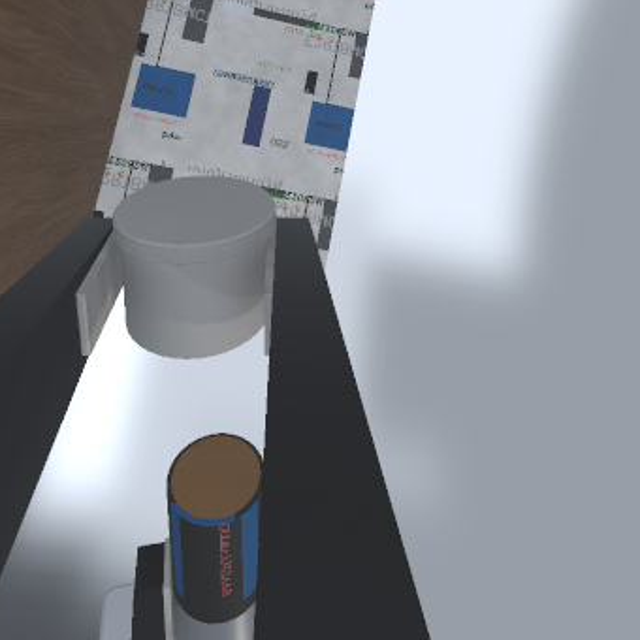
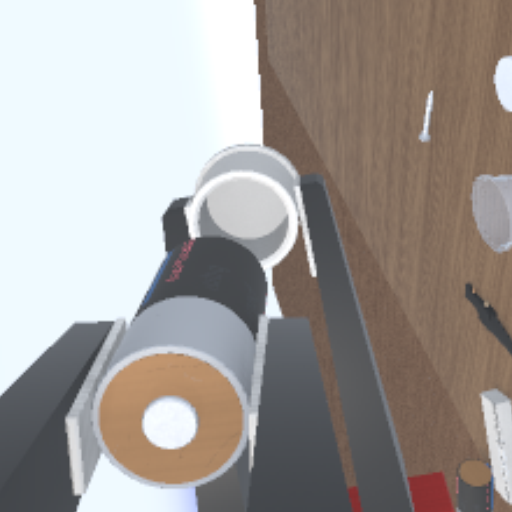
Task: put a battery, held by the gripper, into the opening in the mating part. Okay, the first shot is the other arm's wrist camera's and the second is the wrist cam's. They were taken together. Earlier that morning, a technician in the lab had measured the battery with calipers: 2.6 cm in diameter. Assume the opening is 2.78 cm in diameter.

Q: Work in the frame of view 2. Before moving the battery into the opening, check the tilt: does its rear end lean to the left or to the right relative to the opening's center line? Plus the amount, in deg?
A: 1° left
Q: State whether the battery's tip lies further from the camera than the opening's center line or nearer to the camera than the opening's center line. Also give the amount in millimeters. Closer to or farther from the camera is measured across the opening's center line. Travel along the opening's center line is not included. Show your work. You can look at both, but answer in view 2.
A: View 2: tip at [211, 288], opening at [243, 223]
View 1: tip at [216, 474], opening at [199, 310]
Let g be the gap along the axis, d the offset away from view 2's camera, and s the offset to the right in view 2
s ≈ -4.1 mm
In view 2 it looks 15.9 mm out along the axis: 0.37 g + 0.93 d + 0.02 s = 15.9
In view 1 it looks 40.1 mm out along the axis: 0.83 g + 0.54 d + 0.14 s = 40.1
Solving: g = 51.0 mm, d = -3.1 mm
Final answer: 3.1 mm nearer
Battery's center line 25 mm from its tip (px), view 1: [219, 548]
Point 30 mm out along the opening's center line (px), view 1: [202, 419]
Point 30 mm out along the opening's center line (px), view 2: [234, 265]
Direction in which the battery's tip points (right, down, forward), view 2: [-0.01, -0.19, 0.98]
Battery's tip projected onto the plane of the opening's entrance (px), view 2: [232, 210]
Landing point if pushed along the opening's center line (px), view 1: [211, 298]
